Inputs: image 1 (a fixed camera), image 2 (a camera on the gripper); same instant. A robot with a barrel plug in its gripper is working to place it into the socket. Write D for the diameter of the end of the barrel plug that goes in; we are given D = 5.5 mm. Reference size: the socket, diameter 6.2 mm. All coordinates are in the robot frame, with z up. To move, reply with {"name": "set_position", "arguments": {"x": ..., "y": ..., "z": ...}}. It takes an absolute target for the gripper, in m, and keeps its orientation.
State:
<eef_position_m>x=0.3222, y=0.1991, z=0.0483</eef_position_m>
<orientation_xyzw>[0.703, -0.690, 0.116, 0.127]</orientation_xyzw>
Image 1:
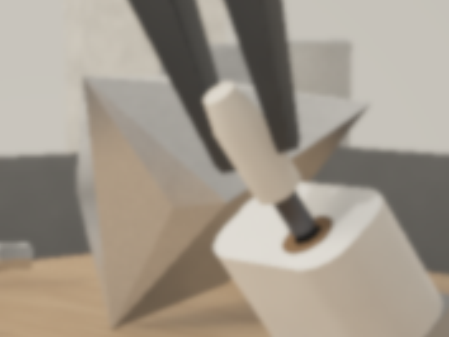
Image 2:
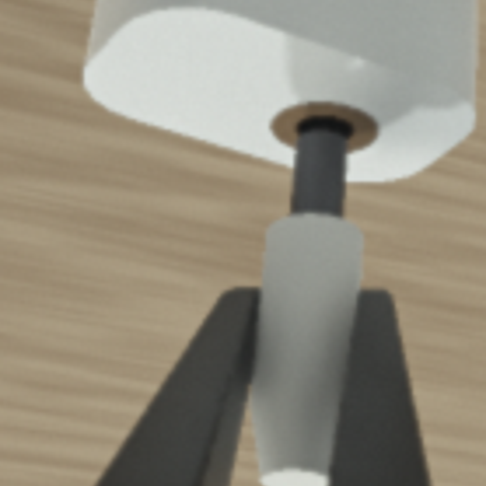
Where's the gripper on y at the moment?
0.1991
